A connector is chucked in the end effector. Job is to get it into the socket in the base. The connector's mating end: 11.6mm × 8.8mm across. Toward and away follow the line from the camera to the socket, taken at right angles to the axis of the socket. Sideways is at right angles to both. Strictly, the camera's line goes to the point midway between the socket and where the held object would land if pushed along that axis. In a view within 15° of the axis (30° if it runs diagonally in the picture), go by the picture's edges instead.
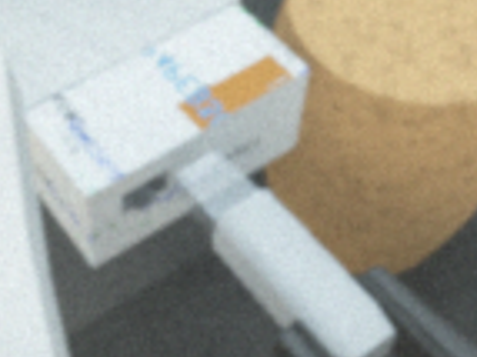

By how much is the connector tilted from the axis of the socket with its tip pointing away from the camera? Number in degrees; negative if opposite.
0
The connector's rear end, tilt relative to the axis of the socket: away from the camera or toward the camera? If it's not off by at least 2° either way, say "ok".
ok
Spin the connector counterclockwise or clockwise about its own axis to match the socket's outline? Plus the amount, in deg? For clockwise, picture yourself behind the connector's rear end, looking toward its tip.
Can't tell exactly from this view: probably between 6° clockwise and 24° counterclockwise. I'd look again from closer, or from another side.
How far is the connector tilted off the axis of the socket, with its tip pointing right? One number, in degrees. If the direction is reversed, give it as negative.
0
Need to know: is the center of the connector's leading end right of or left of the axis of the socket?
Right
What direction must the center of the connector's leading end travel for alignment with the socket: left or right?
Left
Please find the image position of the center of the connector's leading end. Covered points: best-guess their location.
[195, 169]
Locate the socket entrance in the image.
[145, 191]
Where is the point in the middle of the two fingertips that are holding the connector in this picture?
[323, 310]
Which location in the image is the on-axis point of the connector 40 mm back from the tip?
[323, 310]
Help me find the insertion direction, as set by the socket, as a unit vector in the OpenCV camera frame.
[-0.56, -0.60, 0.57]
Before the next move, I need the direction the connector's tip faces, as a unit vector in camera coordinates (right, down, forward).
[-0.56, -0.60, 0.57]
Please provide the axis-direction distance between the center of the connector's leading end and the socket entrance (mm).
2 mm
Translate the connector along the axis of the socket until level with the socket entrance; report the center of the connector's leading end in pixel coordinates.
[189, 162]
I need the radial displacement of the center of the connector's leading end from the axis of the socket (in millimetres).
12 mm
